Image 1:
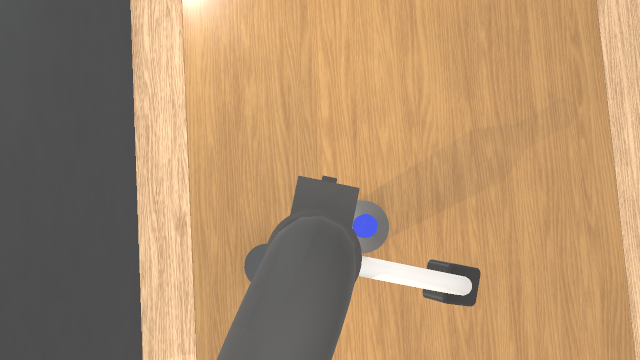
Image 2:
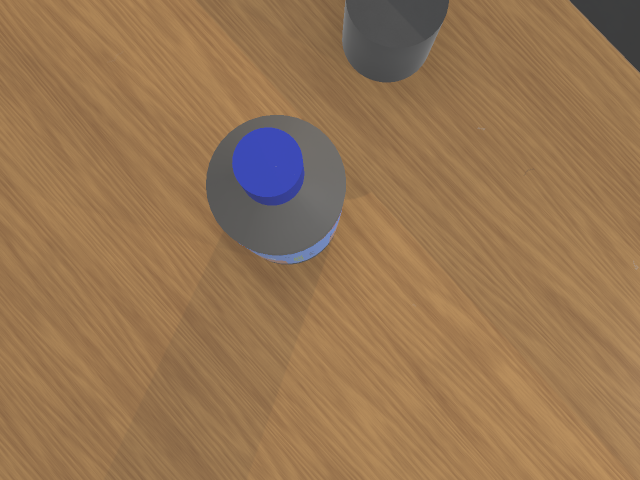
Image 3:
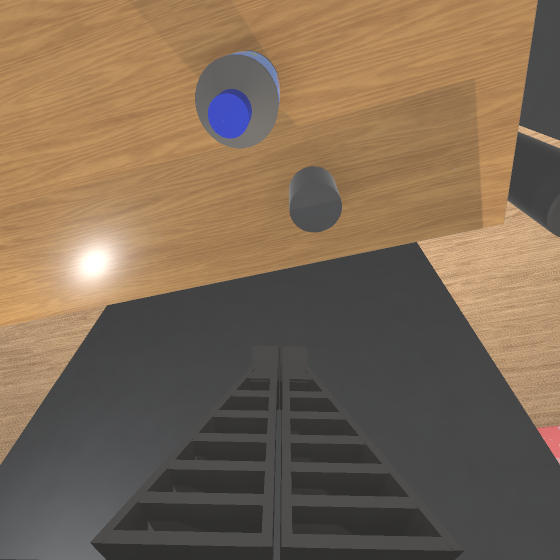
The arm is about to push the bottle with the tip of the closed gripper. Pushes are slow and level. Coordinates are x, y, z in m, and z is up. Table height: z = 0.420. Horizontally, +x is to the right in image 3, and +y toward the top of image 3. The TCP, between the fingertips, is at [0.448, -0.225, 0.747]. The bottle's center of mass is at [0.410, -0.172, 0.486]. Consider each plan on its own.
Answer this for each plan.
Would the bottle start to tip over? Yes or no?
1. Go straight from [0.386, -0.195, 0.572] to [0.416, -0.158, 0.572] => Yes
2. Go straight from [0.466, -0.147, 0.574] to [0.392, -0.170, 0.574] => Yes
